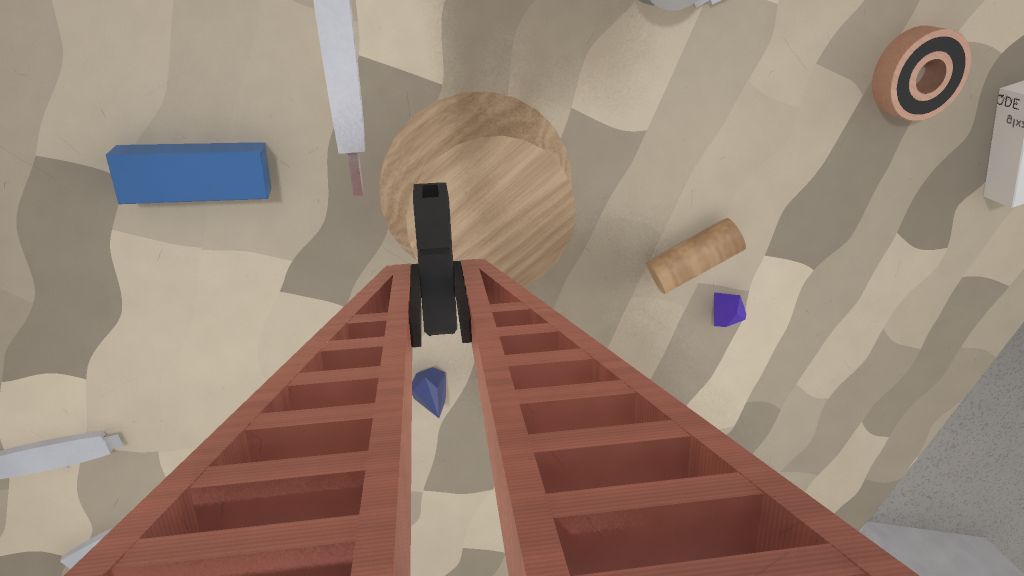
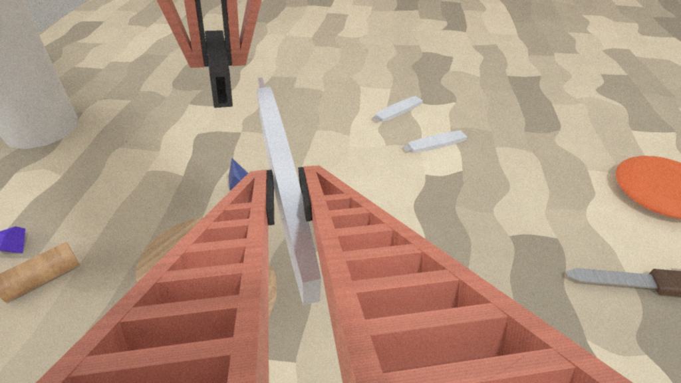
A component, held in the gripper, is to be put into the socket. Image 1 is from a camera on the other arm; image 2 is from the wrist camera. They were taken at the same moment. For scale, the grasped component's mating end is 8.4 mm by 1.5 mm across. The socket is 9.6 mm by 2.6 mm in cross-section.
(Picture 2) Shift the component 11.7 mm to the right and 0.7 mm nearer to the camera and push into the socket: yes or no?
No. That move goes the wrong way. Swing the component's back end 4 degrees nearer to the camera, pivoting on its tip. Twist it 4 degrees clockwise, as seen from its back end. Shift the component 11.7 mm to the left and 0.7 mm nearer to the camera. Then slide it straight in.

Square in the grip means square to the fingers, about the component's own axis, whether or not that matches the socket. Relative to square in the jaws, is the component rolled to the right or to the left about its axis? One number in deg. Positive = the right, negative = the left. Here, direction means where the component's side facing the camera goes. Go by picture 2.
1

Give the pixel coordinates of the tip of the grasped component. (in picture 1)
[358, 192]

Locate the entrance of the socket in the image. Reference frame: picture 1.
[430, 190]

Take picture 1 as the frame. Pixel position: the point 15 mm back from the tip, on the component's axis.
[346, 97]

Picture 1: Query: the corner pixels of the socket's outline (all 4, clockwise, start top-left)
[422, 185], [437, 184], [439, 196], [422, 197]

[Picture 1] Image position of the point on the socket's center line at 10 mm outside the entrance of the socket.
[425, 129]

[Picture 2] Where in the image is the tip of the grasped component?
[261, 88]

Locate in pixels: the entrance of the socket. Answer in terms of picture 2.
[221, 90]

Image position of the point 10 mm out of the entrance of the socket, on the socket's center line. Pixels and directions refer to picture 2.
[224, 111]

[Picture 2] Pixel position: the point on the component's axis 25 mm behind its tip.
[276, 148]

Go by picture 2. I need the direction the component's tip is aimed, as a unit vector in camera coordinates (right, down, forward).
[-0.26, -0.79, 0.55]

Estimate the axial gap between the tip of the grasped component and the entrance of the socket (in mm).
0.4

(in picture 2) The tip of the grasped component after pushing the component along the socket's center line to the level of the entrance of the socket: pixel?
[261, 87]

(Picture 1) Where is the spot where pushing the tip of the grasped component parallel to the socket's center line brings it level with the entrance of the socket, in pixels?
[359, 195]

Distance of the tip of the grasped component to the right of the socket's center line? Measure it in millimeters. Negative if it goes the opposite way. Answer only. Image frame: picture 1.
-11.7
